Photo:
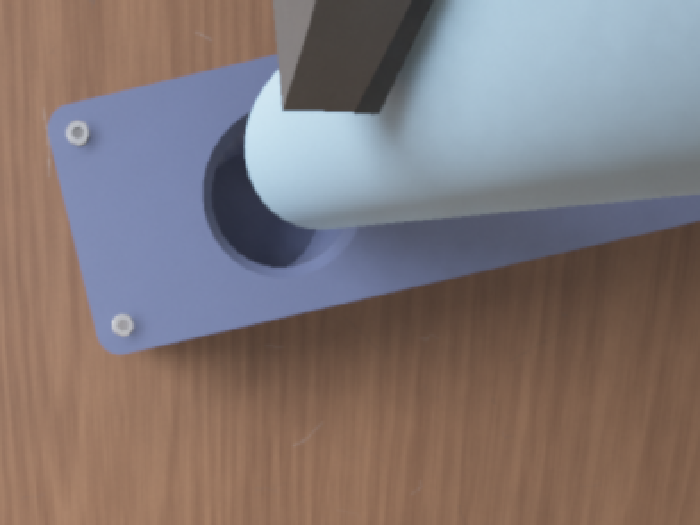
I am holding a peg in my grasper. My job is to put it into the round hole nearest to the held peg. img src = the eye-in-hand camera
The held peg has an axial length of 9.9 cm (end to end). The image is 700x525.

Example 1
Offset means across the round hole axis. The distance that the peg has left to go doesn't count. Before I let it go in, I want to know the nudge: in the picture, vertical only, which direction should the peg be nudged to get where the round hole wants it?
Down
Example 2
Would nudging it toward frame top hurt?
Yes
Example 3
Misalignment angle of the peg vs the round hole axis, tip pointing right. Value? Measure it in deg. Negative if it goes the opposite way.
0
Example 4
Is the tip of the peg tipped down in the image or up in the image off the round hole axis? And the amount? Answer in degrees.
Up, 6°
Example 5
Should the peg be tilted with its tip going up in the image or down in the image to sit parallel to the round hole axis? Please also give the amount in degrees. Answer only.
Down, 6°
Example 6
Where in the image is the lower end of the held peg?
[326, 143]
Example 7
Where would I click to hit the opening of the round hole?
[285, 192]
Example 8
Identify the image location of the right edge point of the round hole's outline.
[357, 192]
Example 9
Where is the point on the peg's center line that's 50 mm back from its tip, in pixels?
[492, 51]
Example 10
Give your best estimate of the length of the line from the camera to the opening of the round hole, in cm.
12.7 cm
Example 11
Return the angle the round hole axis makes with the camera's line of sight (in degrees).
17°
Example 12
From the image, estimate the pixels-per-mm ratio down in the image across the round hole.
5.6
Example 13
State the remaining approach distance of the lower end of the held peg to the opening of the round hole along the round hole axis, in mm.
13.4 mm
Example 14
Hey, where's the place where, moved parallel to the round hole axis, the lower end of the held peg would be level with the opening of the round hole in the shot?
[305, 162]
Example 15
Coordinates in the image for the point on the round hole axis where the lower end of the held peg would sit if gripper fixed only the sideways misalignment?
[304, 176]
